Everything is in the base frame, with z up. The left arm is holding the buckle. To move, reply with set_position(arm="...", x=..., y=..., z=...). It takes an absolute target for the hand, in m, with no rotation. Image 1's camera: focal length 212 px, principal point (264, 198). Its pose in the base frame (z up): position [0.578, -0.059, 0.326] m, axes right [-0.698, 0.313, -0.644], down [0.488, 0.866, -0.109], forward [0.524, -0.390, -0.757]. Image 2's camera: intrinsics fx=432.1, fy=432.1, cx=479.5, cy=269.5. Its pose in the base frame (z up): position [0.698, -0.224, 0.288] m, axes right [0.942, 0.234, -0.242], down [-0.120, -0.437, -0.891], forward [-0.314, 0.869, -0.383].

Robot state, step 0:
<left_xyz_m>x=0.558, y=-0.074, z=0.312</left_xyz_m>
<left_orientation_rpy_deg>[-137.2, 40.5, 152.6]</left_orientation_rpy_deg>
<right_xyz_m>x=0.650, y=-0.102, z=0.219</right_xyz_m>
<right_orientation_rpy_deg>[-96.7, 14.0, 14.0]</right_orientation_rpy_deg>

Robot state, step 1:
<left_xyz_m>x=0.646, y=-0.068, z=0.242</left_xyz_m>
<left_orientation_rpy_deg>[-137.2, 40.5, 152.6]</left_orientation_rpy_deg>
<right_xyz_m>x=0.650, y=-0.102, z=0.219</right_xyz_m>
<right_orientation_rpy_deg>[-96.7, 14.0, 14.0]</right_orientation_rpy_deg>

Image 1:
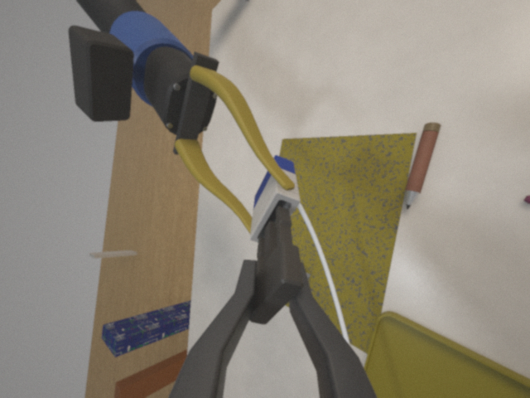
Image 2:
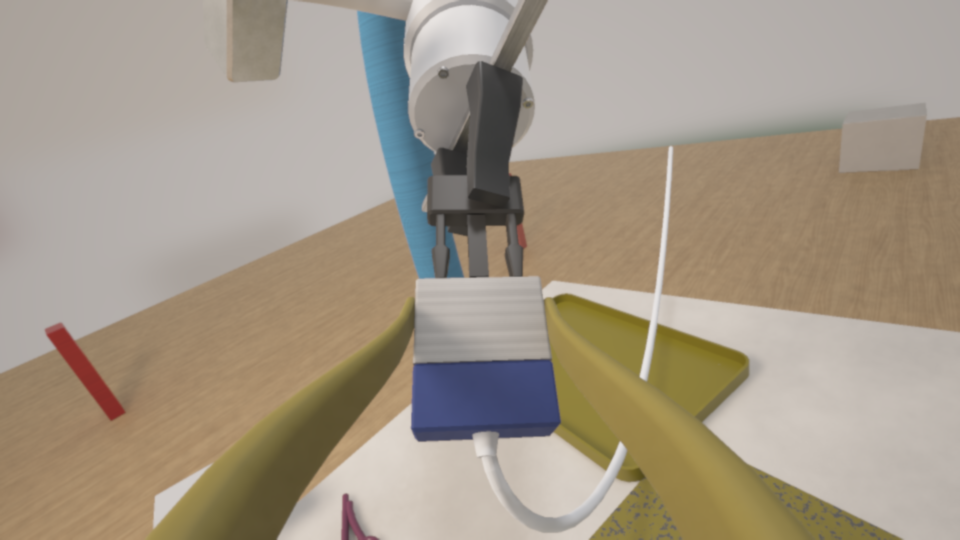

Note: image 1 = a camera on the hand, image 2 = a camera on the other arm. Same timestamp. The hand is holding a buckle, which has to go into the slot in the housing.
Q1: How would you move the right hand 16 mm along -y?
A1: set_position(arm="right", x=0.650, y=-0.118, z=0.219)
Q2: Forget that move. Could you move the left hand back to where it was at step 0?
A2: set_position(arm="left", x=0.558, y=-0.074, z=0.312)
